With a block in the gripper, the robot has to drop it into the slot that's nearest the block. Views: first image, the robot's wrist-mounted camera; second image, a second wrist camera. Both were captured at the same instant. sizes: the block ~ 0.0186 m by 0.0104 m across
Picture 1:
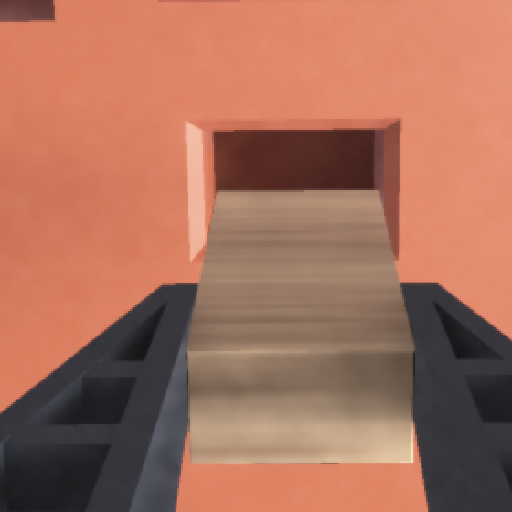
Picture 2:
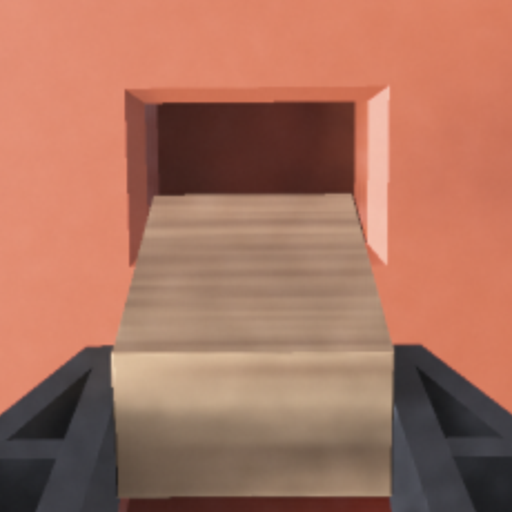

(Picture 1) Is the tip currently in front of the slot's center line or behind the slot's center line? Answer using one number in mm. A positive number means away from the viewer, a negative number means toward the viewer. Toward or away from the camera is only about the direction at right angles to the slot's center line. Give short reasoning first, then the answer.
Picture 1: tip at [297, 232], slot at [293, 191]
Picture 2: tip at [253, 247], slot at [257, 178]
Let g be the gap along the axis, d the offset away from picture 1's camera, and s the offset to the right in picture 1
s ≈ 0.5 mm
In picture 1 it looks 4.7 mm out along the axis: 0.33 g + 0.95 d = 4.7
In picture 2 it looks 6.5 mm out along the axis: 0.25 g - 0.97 d - 0.02 s = 6.5
Solving: g = 19.3 mm, d = -1.7 mm
Final answer: -1.7
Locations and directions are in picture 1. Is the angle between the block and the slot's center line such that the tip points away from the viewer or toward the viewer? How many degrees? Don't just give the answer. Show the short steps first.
If it were straight, the block would be seen about 21° from end-on
It's seen about 21° from end-on
Its rear end leans 21 - 21 = 0°
Final answer: 0°
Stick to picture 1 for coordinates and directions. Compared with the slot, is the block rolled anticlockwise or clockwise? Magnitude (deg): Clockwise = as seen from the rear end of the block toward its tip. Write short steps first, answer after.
Across its tip, its midline runs from [218, 233] to [377, 231]
Matched to the slot, that would run from [218, 233] to [377, 231]
So it's rolled about 0°
Final answer: 0°
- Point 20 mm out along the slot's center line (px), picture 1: [293, 247]
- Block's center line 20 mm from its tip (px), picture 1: [299, 305]
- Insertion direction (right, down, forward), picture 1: [0.02, -0.26, 0.97]
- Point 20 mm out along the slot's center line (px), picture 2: [258, 231]
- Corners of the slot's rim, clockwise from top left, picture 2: [143, 106], [370, 104], [368, 248], [147, 250]
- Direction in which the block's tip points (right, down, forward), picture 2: [0.02, -0.22, 0.97]
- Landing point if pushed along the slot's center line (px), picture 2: [252, 193]
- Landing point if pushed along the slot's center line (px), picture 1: [297, 179]
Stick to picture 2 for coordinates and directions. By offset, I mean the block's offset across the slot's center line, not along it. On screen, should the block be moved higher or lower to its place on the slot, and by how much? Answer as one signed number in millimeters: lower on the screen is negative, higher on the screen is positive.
+1.7 mm
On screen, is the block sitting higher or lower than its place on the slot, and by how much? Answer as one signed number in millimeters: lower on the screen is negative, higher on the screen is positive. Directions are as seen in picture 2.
-1.7 mm
